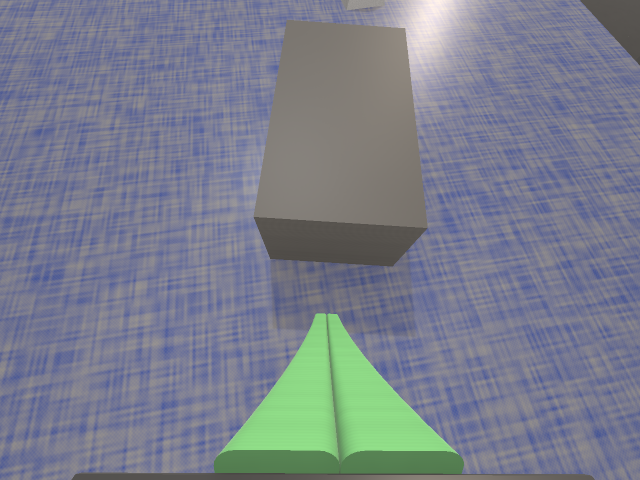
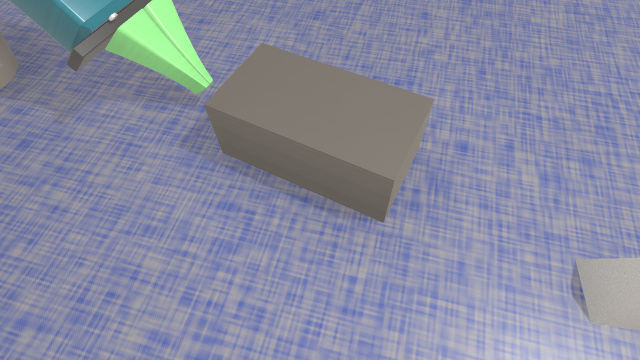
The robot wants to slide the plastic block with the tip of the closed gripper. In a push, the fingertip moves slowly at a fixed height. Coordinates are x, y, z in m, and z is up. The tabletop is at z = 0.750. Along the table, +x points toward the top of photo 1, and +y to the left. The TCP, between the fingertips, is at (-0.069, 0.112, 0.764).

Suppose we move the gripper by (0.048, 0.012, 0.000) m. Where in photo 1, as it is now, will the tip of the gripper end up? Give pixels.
(296, 213)

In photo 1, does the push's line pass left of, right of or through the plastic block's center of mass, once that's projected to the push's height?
Left of it

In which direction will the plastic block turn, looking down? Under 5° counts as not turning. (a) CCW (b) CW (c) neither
b
